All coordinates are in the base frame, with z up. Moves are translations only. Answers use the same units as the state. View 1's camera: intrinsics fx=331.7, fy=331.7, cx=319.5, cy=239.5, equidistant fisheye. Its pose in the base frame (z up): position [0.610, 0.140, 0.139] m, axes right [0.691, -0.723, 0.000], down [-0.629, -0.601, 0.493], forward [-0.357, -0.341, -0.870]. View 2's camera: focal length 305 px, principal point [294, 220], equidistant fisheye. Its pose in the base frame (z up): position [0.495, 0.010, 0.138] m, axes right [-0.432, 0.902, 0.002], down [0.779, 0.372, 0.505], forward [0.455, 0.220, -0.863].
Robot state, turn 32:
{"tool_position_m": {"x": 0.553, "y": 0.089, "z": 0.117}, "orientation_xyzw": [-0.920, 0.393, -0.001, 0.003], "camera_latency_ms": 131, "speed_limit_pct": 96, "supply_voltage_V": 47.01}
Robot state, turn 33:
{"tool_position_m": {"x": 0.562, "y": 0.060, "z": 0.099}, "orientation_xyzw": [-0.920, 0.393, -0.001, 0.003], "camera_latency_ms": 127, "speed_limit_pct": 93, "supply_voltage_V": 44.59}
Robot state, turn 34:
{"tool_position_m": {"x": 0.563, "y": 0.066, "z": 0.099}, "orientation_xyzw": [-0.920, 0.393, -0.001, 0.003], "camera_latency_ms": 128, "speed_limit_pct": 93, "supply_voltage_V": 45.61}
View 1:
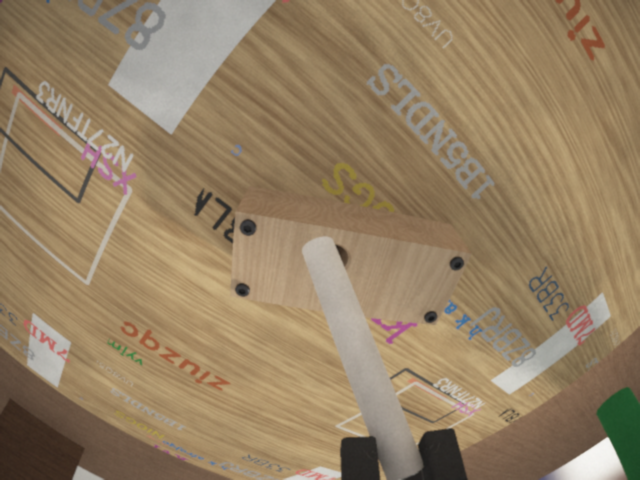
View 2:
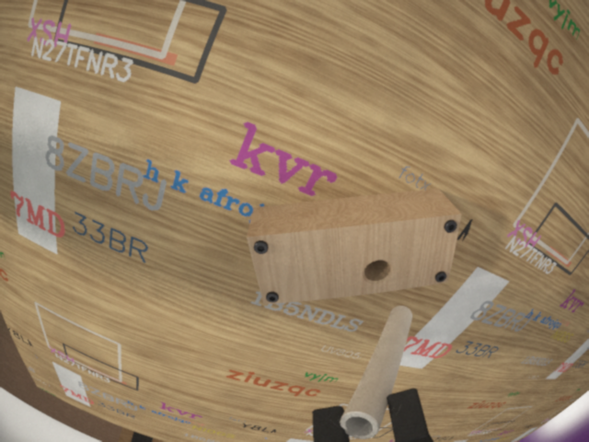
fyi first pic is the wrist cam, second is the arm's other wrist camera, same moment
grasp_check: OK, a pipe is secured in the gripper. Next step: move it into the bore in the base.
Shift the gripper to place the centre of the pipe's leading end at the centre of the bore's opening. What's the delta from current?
{"x": -0.008, "y": -0.015, "z": -0.017}
